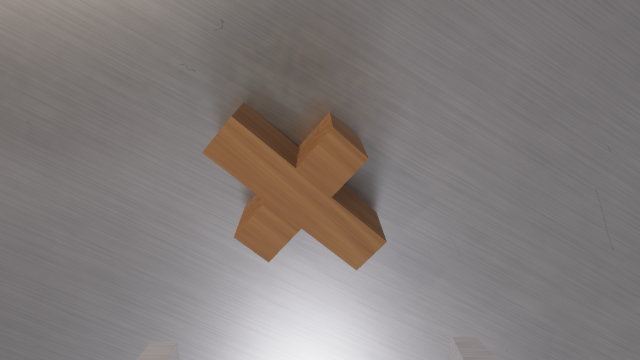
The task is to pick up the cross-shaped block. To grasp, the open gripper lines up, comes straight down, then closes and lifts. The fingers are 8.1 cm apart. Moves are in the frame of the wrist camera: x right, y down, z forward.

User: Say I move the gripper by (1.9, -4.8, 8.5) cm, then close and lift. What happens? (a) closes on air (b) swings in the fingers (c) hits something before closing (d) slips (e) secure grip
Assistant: c

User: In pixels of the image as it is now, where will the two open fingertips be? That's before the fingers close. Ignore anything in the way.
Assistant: (274, 186) and (432, 184)

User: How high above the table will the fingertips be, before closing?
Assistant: 1.1 cm
